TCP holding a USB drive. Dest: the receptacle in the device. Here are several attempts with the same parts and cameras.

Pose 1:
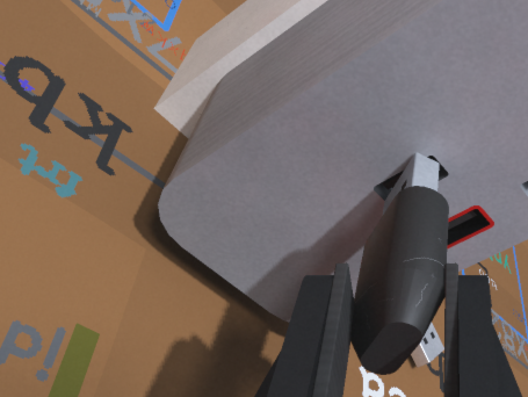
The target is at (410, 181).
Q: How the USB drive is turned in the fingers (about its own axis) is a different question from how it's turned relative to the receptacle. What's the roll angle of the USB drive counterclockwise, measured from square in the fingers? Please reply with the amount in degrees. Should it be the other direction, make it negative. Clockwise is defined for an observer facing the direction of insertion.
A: -30
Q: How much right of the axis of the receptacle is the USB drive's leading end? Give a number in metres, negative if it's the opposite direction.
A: 0.0002
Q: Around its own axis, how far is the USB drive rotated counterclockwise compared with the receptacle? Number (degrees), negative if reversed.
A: 26
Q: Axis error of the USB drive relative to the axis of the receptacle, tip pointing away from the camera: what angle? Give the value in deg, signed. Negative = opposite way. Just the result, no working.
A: 3

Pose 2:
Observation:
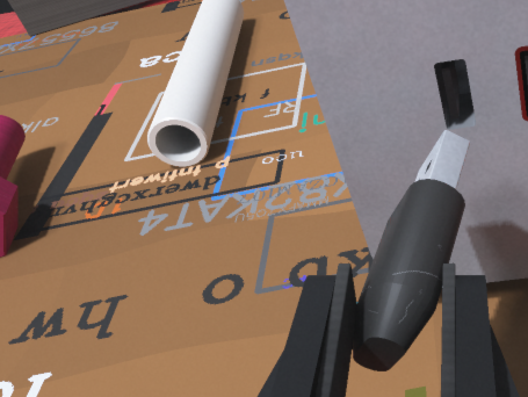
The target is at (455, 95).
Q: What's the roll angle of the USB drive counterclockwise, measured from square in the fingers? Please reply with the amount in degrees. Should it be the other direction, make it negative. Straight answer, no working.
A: -23
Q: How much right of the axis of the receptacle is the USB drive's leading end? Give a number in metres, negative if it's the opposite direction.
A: -0.0017
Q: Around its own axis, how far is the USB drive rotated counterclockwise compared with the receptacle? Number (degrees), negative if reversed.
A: -35
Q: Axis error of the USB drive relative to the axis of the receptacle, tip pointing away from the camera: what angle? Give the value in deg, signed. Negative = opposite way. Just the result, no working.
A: -13

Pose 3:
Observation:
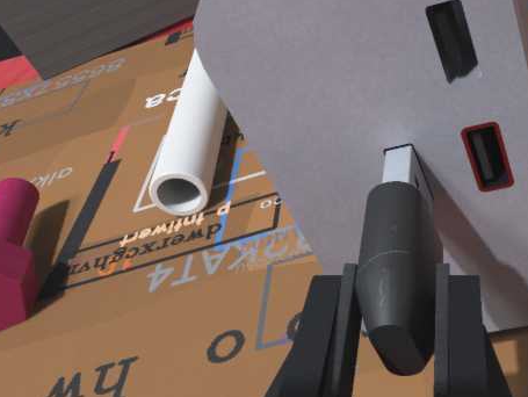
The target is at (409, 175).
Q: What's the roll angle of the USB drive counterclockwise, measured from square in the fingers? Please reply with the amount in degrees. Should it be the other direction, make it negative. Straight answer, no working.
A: 15
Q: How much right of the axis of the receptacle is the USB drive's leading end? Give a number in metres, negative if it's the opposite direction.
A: 0.0001
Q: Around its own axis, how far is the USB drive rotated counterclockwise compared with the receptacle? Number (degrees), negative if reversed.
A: 0
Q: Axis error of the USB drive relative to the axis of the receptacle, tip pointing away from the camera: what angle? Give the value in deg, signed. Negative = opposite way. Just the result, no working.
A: 0

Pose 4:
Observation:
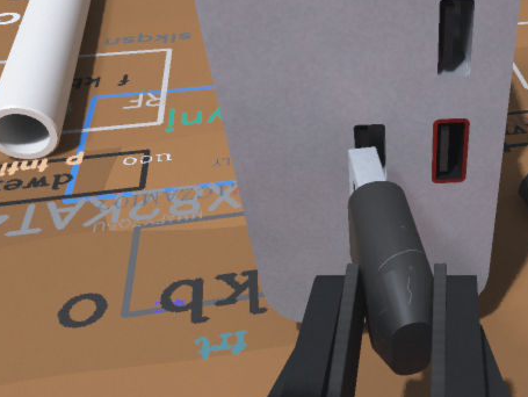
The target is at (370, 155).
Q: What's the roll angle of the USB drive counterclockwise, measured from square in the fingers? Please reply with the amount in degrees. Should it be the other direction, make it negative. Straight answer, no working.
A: -4
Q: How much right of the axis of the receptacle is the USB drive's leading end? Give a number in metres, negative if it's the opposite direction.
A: -0.0016
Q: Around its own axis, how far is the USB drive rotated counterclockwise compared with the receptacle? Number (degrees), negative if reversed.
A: -2
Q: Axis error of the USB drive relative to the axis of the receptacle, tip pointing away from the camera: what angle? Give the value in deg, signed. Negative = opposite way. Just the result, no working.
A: 0

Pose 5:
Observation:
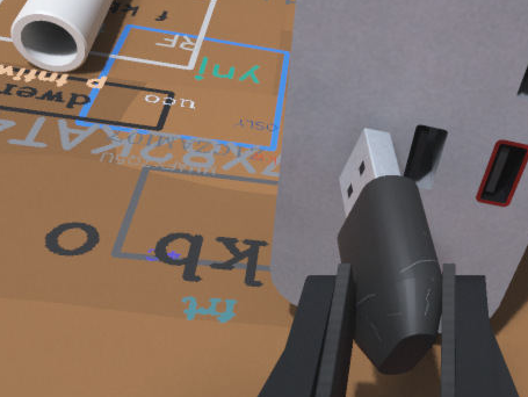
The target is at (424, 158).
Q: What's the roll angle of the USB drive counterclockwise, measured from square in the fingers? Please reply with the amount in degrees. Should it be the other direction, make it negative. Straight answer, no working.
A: -27
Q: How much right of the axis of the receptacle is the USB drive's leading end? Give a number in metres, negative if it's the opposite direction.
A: -0.0098
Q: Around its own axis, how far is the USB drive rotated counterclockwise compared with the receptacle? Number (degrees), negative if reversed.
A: -12
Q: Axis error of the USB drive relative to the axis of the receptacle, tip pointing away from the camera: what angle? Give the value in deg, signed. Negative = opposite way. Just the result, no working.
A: -9

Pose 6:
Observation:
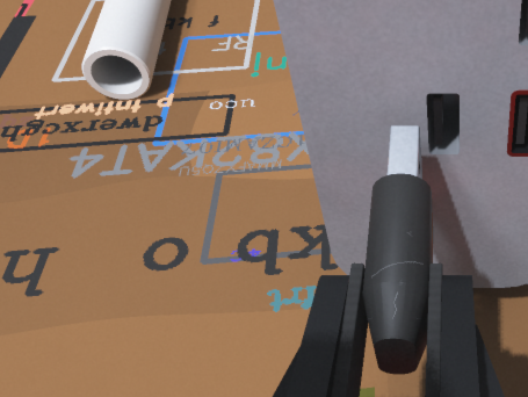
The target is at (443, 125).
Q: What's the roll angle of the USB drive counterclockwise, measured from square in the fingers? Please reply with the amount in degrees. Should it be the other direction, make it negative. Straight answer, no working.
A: 0
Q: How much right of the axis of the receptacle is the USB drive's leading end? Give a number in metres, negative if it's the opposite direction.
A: -0.0057
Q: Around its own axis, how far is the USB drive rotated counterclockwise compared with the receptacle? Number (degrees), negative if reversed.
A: 0
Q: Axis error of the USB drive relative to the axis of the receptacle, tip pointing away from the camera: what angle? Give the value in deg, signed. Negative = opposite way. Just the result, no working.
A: -6

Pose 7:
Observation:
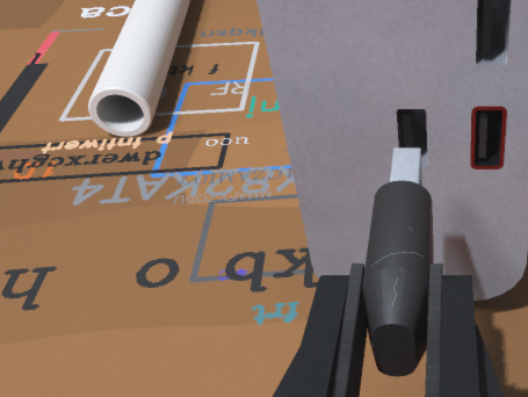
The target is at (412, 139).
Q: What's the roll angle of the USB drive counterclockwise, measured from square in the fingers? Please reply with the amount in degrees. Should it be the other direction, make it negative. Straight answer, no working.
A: 0
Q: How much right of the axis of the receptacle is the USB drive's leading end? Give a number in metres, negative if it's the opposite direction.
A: -0.0002
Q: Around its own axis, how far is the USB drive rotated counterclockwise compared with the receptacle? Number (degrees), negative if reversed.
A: 0
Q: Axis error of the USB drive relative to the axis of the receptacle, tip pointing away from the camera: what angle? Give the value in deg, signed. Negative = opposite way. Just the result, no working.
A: 0
